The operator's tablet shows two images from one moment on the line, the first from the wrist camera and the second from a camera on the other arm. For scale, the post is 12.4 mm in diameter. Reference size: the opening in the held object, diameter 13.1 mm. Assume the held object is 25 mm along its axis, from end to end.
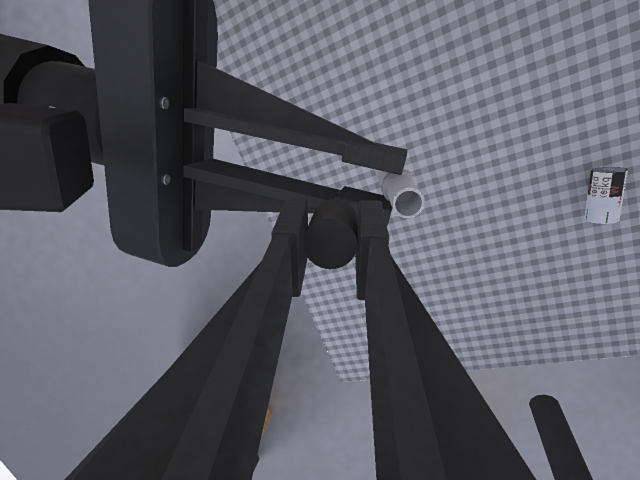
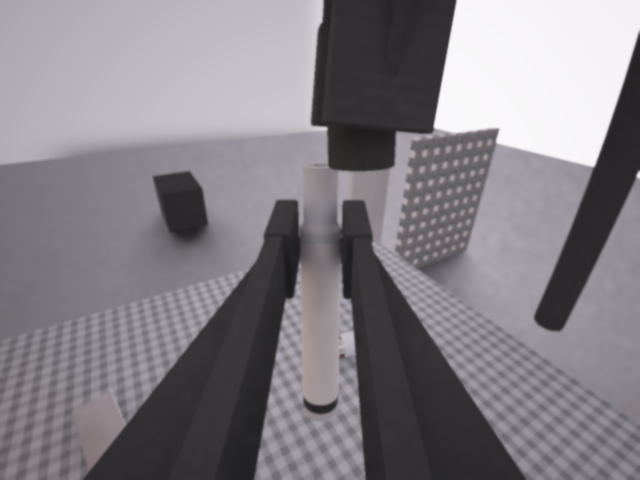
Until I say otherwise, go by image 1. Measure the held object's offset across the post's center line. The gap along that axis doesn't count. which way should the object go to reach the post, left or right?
right

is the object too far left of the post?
yes

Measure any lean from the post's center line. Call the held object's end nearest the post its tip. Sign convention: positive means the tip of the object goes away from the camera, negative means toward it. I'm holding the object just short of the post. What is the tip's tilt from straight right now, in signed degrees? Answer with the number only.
3

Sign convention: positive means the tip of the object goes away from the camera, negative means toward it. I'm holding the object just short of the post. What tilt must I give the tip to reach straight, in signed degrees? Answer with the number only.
-3
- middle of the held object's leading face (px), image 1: [334, 220]
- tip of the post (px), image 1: [408, 203]
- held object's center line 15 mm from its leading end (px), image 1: [332, 234]
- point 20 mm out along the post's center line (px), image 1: [418, 221]
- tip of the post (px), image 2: [320, 165]
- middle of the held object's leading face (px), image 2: [361, 166]
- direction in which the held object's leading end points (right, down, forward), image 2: [0.04, 0.94, 0.35]
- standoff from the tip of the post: 2.3 mm
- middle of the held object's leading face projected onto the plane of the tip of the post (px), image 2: [360, 174]
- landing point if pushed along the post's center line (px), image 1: [335, 218]
